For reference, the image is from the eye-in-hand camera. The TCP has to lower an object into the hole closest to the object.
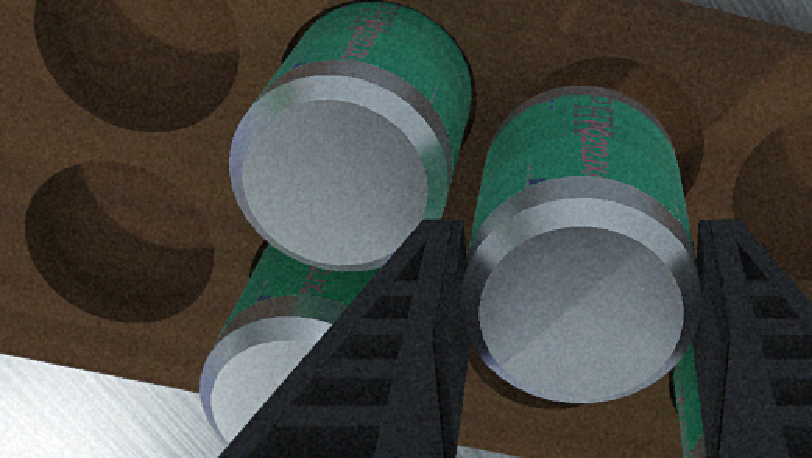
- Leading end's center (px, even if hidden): [581, 168]
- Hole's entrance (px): [607, 148]
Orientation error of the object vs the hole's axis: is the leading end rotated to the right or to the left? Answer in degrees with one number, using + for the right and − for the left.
0
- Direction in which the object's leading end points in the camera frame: [0.00, -0.41, 0.91]
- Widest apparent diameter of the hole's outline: 194 px
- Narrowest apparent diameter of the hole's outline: 175 px
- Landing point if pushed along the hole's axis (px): [581, 142]
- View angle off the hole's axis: 24 deg
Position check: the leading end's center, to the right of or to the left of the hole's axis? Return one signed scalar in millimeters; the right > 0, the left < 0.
-3.4
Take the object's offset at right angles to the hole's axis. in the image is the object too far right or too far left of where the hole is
too far left
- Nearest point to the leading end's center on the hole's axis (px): [608, 174]
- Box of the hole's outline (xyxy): [510, 57, 703, 233]
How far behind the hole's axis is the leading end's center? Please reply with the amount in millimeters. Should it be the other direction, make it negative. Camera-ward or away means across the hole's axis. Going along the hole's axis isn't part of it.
-1.0
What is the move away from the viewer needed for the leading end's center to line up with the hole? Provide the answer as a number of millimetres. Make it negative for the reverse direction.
1.0
